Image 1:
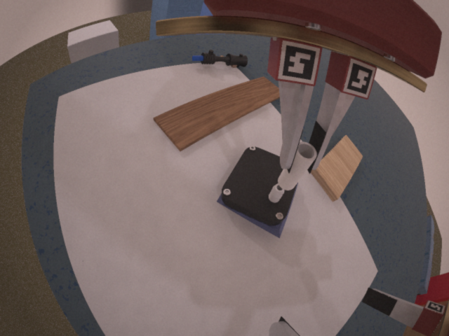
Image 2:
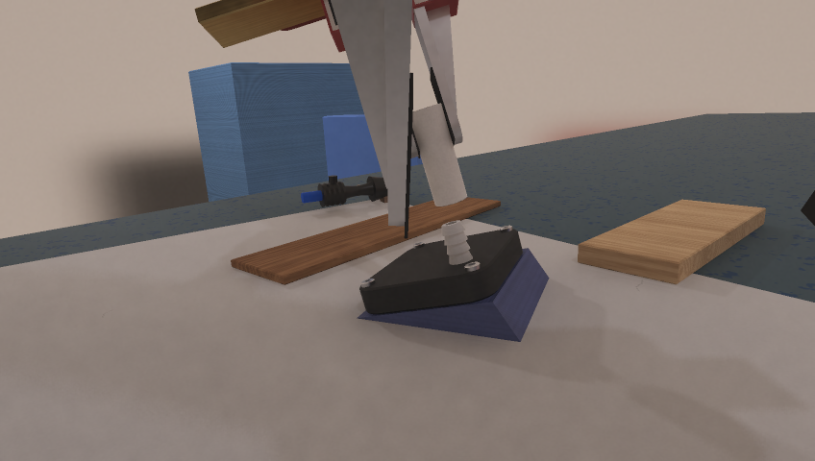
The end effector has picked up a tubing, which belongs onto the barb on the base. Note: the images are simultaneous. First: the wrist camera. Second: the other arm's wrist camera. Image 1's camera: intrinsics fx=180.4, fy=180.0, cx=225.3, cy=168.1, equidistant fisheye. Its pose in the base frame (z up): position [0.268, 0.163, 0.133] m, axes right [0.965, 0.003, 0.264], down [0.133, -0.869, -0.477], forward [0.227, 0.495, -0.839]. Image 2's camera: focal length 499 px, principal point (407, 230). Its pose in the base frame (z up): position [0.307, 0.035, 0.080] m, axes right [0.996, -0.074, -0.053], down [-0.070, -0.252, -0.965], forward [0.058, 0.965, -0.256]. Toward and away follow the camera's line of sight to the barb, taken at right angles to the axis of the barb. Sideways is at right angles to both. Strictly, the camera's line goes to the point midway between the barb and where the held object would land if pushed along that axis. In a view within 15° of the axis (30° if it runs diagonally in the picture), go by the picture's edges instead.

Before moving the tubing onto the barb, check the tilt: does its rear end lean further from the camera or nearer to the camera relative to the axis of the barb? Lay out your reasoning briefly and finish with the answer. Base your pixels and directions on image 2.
If it were straight, the tubing would be seen about 83° from end-on
It's seen about 78° from end-on
Its rear end leans 83 - 78 = 5° nearer to the camera, so its leading end points further from the camera
Final answer: nearer

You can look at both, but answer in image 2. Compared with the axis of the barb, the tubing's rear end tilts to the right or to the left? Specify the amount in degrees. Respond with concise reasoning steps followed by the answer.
Leading end at (451, 201)
30 mm back along its center line: (428, 121)
If it were straight, that would be at (429, 120)
The difference has a component of 1.6 px to the left
At about 2.83 px/mm, that's 1.6 / 2.83 = 0.6 mm
Its rear end leans asin(0.6 / 30) = 1° that way, so its leading end points to the right
Final answer: left, 1°
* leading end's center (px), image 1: (286, 182)
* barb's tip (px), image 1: (279, 187)
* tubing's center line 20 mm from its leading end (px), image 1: (296, 166)
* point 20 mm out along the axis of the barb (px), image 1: (289, 171)
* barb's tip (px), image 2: (451, 223)
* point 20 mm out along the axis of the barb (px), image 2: (436, 170)
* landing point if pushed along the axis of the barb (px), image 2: (456, 221)
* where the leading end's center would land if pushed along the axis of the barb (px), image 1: (282, 188)

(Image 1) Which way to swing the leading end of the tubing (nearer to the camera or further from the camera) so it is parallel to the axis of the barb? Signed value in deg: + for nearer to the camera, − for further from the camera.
5

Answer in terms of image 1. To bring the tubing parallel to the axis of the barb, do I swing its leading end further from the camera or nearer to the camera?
nearer
